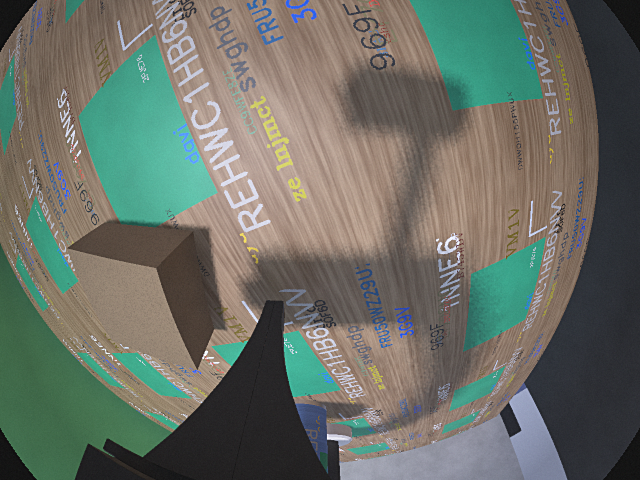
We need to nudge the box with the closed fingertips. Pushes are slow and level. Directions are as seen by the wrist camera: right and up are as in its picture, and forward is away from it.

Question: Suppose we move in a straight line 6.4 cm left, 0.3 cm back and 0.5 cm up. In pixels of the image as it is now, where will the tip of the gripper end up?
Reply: (180, 293)

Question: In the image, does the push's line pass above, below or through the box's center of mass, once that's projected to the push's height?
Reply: Through it

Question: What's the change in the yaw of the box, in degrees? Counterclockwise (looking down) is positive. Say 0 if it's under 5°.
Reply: 0
